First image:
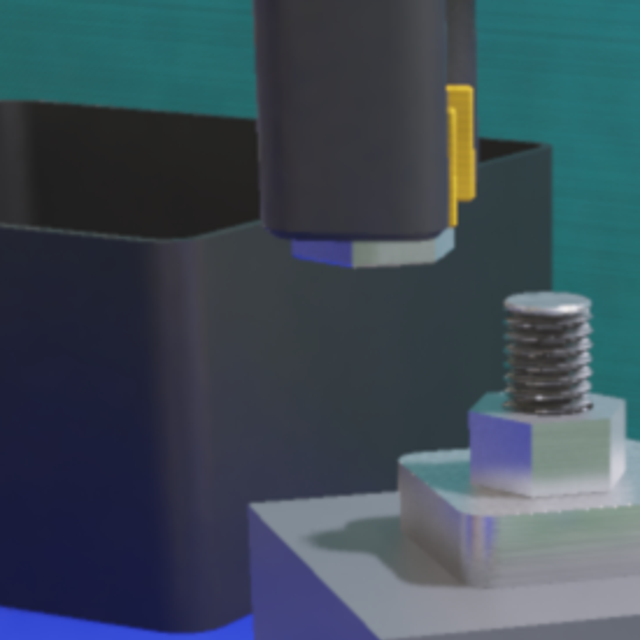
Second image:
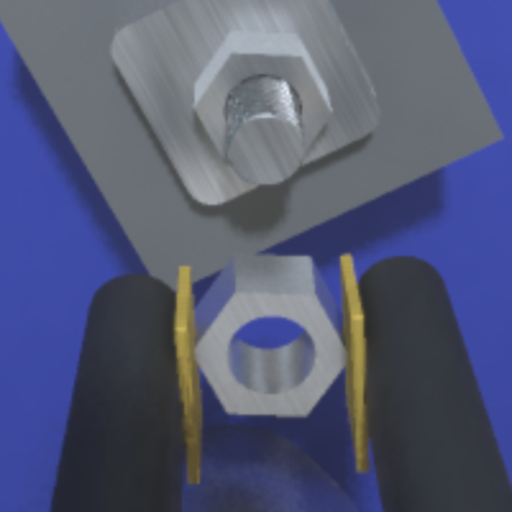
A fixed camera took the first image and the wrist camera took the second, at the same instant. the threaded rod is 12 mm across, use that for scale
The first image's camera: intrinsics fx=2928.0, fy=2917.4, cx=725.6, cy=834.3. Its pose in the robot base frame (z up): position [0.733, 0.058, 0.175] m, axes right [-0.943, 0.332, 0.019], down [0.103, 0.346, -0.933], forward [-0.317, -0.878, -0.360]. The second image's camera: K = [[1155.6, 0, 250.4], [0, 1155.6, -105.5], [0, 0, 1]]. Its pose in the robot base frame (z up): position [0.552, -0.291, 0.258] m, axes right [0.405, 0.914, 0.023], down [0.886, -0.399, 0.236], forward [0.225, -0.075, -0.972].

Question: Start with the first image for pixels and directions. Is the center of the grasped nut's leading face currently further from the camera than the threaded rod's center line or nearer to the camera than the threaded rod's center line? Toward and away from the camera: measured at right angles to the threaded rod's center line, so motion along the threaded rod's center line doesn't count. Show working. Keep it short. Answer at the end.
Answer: The first image: leading end at (374, 253), threaded rod at (547, 300)
The second image: leading end at (268, 312), threaded rod at (266, 151)
Let g be the gap along the axis, d the offset away from the first image's camera, and s the offset to the right in the first image
s ≈ -22.9 mm
In the first image it looks 6.0 mm out along the axis: 0.98 g + 0.19 d + 0.01 s = 6.0
In the second image it looks -1.6 mm across the axis (right is positive): -1.0 d - 0.09 s = -1.6
Solving: g = 5.6 mm, d = 3.7 mm
=> Further
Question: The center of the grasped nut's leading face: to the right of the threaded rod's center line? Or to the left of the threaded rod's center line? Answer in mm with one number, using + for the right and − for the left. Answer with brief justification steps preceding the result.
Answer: Leading end at (374, 253), threaded rod at (547, 300)
Gap along the axis ≈ 5.5 mm
Pushed straight on, it lands at (375, 294)
Its miss has a component of 172.5 px to the left
Scale that way ≈ 7.52 px/mm
Offset = 172.5 / 7.52 = 22.9 mm
=> -22.9
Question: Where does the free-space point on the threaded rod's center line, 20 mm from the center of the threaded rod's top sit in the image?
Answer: (547, 148)
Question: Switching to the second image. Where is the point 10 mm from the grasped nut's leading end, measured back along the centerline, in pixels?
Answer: (271, 354)
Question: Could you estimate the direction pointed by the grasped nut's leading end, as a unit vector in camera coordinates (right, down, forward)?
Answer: [-0.02, -0.24, 0.97]
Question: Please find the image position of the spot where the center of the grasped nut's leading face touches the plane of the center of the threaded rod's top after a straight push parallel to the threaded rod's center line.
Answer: (267, 291)
